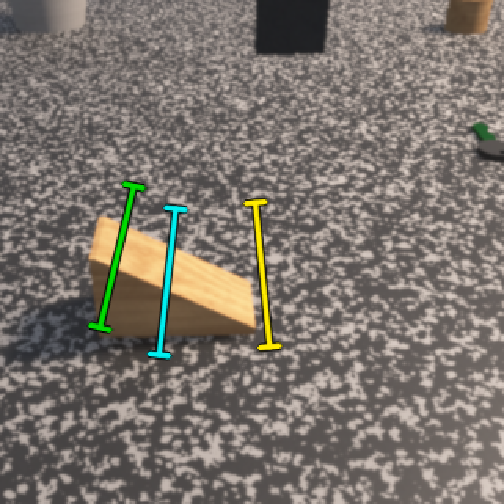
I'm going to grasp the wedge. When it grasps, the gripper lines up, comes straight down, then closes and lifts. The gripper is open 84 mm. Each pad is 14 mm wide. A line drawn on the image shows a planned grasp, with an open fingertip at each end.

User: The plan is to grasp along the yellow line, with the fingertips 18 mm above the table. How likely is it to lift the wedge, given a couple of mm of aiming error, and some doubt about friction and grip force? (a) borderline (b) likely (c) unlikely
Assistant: c
